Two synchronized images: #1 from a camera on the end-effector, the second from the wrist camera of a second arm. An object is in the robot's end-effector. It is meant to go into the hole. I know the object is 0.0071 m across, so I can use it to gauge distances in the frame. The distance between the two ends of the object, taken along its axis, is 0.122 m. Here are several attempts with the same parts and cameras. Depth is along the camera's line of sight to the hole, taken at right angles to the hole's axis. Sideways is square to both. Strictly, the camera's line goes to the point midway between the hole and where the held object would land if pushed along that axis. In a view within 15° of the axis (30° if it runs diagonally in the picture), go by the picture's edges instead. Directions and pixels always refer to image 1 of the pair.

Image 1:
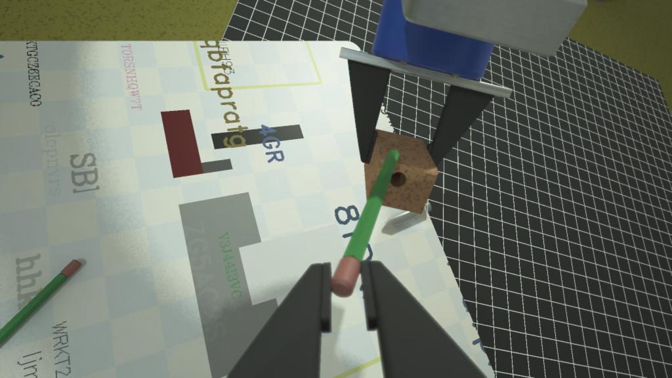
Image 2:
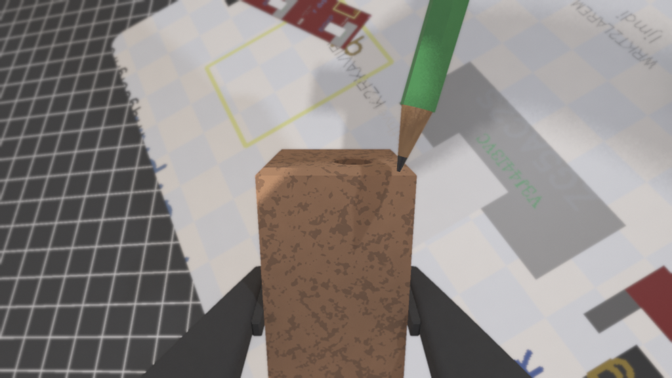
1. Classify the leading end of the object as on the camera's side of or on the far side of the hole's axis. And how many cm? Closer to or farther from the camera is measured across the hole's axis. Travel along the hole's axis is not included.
camera's side, 2.2 cm

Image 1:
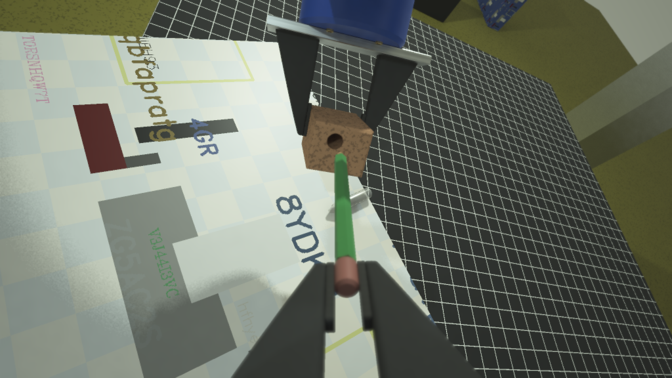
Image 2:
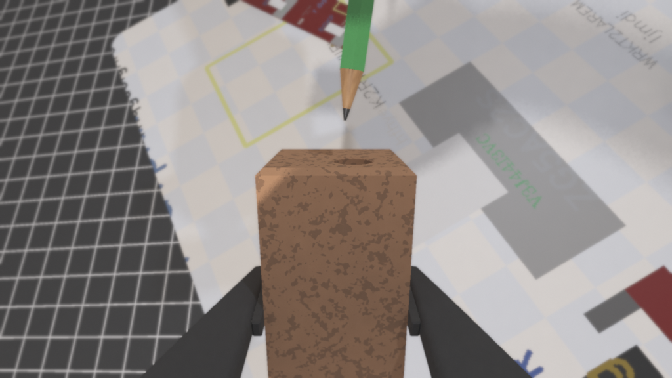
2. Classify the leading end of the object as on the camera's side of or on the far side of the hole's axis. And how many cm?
far side, 0.4 cm

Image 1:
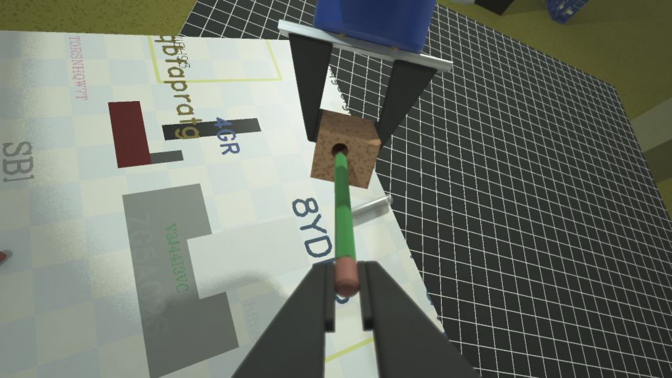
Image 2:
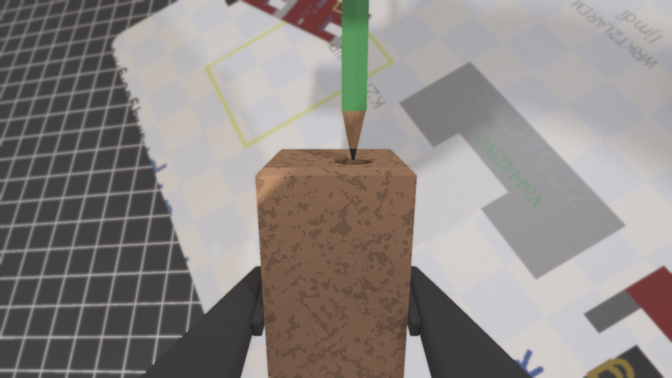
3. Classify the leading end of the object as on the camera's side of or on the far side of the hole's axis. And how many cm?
0.0 cm

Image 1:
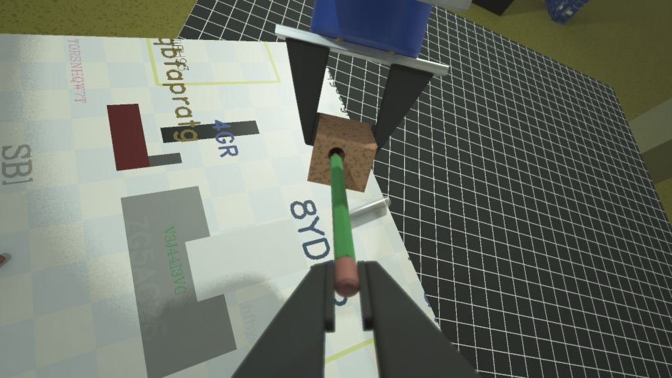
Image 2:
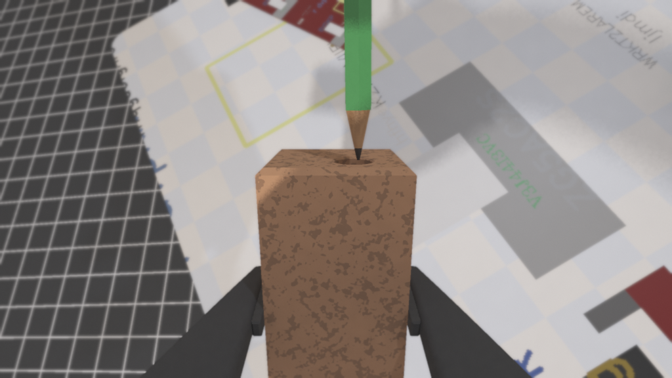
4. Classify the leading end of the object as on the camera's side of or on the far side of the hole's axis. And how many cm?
camera's side, 0.2 cm

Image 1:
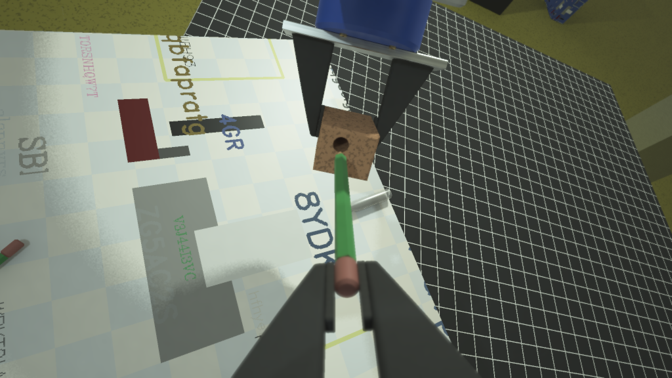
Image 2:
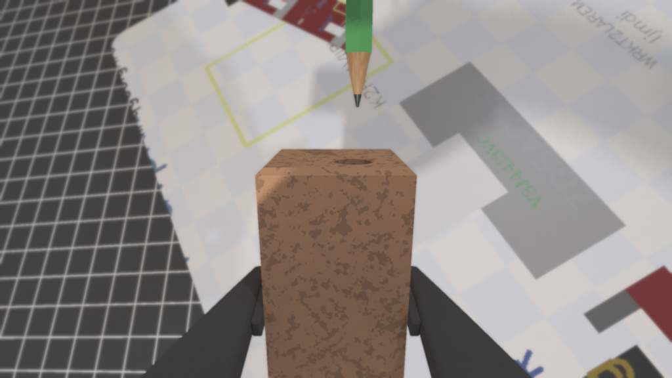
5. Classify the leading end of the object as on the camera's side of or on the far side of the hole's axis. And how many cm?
0.0 cm

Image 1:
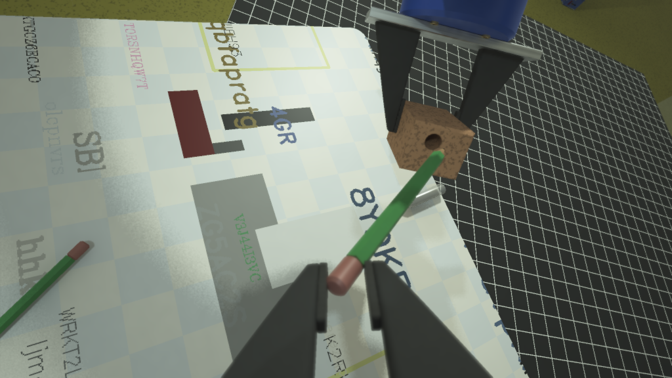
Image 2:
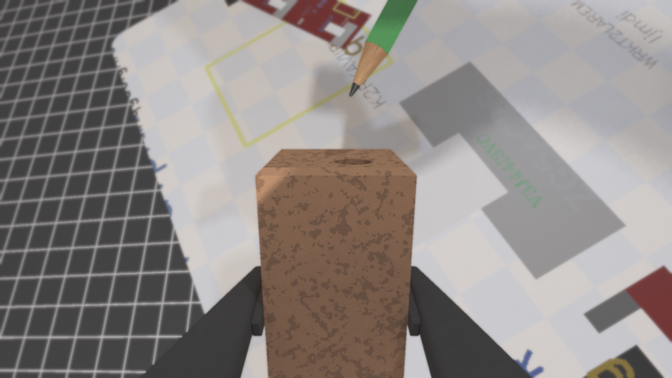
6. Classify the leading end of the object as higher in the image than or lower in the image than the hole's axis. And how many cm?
higher, 0.2 cm
